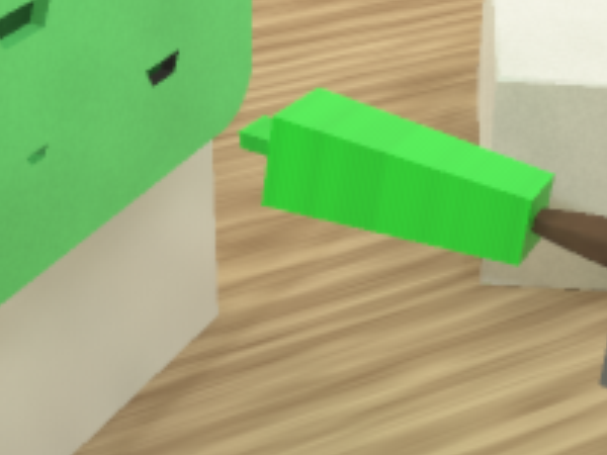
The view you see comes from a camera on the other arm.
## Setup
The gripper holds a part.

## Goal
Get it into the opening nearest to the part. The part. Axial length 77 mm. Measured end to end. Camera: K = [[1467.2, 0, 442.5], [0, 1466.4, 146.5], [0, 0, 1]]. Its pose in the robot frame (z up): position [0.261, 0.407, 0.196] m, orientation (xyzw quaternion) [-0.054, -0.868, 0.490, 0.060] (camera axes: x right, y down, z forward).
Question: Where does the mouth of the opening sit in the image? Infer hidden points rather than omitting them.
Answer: (163, 70)
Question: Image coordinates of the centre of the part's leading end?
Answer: (249, 132)
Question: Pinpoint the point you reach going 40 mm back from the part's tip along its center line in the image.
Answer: (554, 225)
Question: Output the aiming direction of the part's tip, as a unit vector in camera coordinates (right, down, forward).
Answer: [-0.92, -0.27, 0.27]
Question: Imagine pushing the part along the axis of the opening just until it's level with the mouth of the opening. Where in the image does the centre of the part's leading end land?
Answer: (148, 101)
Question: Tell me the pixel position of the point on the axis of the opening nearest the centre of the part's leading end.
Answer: (264, 99)
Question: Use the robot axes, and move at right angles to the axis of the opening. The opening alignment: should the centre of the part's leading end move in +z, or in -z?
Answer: +z
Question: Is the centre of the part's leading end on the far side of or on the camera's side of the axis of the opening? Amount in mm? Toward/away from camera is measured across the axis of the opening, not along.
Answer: Camera's side, 1 mm
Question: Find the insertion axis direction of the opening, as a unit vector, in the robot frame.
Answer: [0.82, -0.57, 0.00]
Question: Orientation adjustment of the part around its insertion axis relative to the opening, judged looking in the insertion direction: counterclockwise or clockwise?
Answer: counterclockwise
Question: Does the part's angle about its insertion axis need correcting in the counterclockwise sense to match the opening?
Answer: Yes.
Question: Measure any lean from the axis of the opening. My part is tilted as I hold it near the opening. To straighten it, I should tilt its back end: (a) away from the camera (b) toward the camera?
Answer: b
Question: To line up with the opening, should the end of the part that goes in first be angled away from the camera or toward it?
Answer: away
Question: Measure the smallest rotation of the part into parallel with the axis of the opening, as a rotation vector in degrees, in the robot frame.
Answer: [2, 2, -4]
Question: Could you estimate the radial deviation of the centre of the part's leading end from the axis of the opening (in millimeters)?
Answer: 5 mm
